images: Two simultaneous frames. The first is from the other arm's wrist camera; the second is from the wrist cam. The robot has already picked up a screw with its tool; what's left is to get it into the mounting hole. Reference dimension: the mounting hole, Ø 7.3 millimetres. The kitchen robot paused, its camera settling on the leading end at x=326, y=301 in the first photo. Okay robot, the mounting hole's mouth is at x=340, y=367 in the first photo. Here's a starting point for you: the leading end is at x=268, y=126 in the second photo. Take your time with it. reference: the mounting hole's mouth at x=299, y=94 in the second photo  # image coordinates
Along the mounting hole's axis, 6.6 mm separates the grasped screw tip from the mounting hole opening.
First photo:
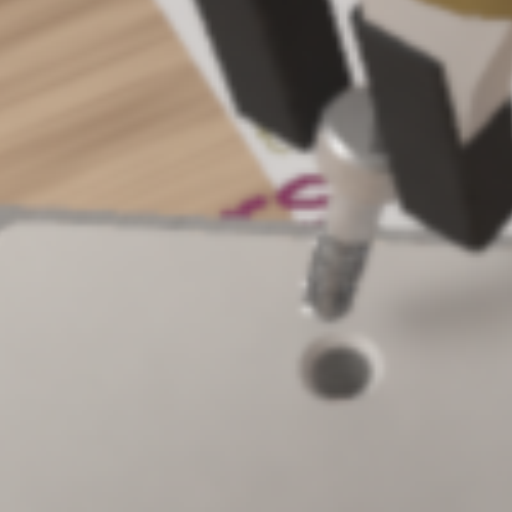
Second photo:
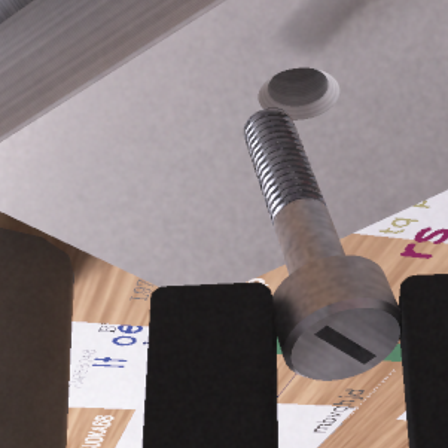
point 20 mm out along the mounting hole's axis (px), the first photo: x=326, y=270
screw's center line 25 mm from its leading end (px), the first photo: x=368, y=163
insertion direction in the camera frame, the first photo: [0.00, 0.47, 0.88]
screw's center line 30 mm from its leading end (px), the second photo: x=342, y=335
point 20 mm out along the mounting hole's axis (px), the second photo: x=316, y=238
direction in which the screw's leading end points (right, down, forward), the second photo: [-0.25, -0.65, 0.72]
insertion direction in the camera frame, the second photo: [-0.09, -0.80, 0.59]
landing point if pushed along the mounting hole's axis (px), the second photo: x=263, y=82
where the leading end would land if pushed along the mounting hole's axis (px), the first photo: x=331, y=332
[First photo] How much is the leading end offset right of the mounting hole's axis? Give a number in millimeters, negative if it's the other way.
-0.5
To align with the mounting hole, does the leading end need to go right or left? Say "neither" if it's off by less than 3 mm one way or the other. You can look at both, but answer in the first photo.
neither
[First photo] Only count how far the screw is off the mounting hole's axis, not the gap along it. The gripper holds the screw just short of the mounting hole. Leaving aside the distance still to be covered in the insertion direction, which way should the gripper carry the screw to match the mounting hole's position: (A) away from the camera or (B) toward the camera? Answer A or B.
B
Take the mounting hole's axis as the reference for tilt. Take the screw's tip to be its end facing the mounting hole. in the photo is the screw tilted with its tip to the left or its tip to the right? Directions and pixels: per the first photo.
left
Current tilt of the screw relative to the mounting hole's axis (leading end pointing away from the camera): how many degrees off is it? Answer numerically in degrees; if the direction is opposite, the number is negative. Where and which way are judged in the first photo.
-0.3
